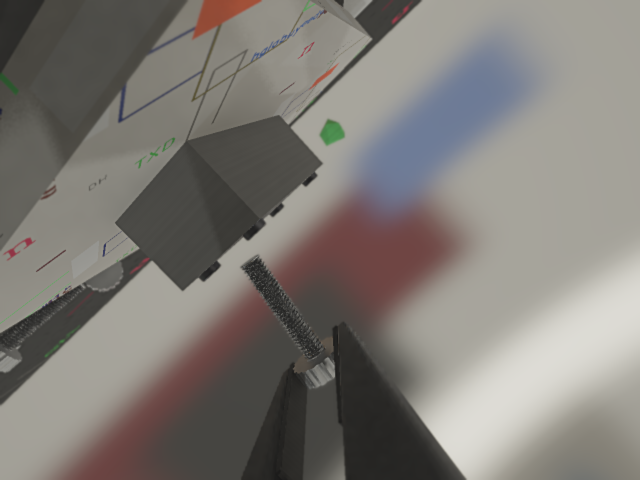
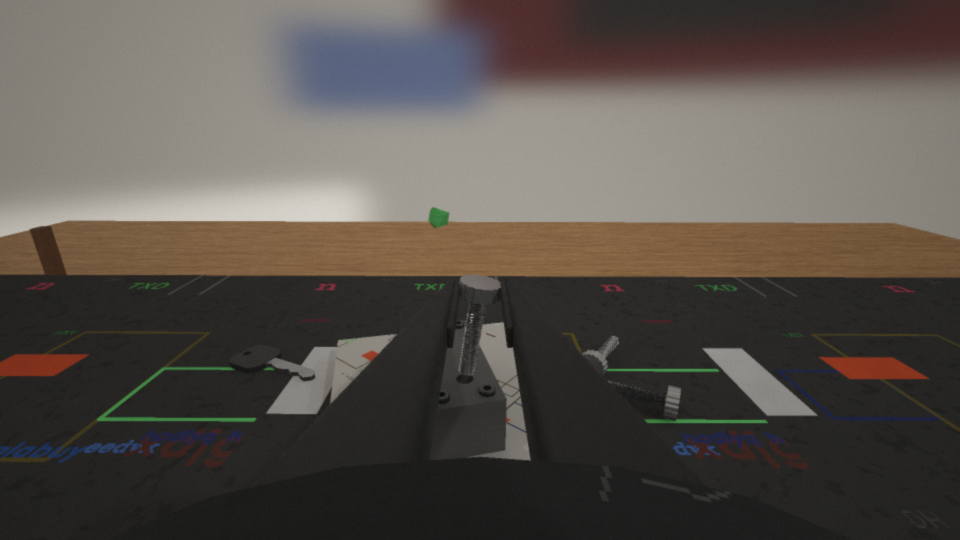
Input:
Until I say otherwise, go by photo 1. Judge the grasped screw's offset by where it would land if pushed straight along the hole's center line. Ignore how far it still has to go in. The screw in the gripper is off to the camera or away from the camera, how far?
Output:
To the camera, 3.3 mm.
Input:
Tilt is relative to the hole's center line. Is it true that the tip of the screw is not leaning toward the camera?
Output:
No
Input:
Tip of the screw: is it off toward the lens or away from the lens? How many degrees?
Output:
Toward the lens, 3°
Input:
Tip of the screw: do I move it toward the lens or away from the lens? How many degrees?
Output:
Away from the lens, 3°
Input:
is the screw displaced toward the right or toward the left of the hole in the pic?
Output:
toward the left
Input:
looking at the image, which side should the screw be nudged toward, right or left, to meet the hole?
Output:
right
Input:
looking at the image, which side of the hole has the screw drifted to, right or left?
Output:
left
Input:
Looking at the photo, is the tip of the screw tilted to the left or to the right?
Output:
To the right.
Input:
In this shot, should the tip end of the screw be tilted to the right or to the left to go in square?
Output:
It should be tilted to the left.
